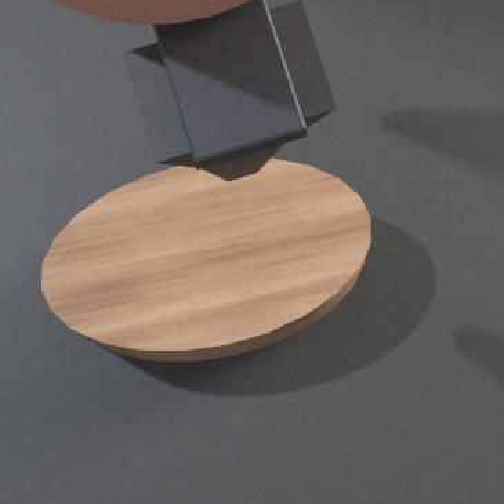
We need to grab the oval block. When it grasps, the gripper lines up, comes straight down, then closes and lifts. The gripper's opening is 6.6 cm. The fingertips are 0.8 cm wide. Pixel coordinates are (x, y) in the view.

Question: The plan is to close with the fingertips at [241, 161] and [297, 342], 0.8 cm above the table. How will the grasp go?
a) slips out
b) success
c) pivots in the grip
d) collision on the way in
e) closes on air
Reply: b
